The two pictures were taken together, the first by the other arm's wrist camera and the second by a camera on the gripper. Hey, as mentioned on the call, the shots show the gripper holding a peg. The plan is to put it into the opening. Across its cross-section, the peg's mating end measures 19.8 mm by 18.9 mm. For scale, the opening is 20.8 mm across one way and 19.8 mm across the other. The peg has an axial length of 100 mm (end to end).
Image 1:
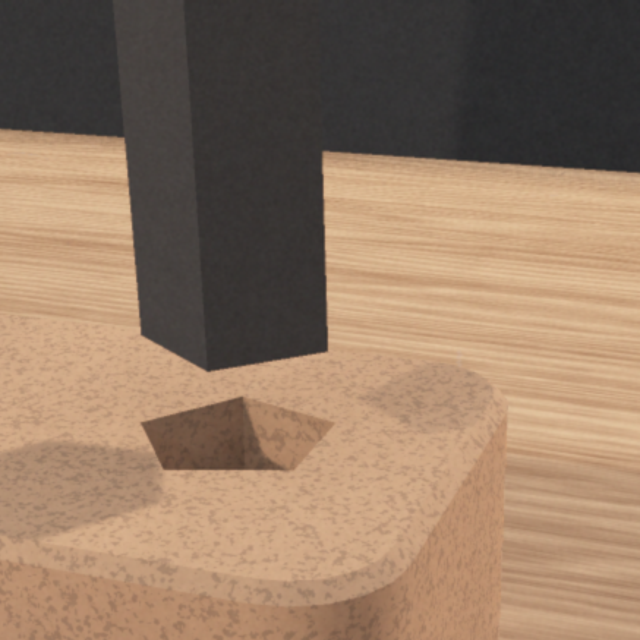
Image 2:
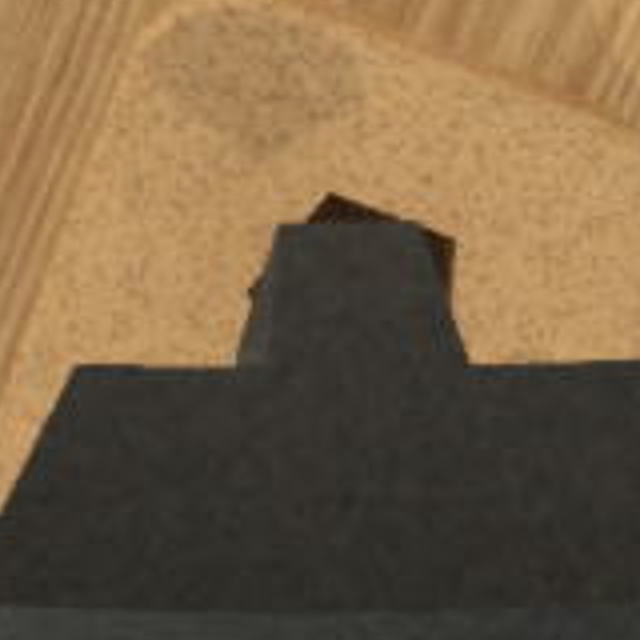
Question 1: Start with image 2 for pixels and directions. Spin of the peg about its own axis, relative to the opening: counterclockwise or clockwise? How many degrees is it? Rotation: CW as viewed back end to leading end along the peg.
counterclockwise, 21 degrees
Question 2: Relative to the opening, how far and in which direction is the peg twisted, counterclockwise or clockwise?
It's twisted 21° counterclockwise.
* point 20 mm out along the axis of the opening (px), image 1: (229, 249)
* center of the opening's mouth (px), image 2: (359, 299)
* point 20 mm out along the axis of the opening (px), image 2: (354, 348)
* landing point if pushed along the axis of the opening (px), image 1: (246, 432)
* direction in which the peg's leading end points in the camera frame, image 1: [0.05, 0.91, 0.41]
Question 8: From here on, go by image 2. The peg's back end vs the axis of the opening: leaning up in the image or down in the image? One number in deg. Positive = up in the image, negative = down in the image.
-1
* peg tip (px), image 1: (243, 331)
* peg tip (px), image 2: (348, 313)
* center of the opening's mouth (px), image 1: (235, 435)
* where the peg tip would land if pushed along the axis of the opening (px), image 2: (352, 288)
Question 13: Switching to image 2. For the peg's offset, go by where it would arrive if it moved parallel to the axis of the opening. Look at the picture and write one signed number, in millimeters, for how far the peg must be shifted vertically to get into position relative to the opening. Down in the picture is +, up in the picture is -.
+1.1 mm
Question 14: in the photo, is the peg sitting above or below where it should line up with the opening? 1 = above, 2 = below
1
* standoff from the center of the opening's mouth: 0.0111 m
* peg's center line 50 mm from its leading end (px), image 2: (371, 507)
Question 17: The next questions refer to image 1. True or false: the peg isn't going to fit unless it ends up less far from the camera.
True
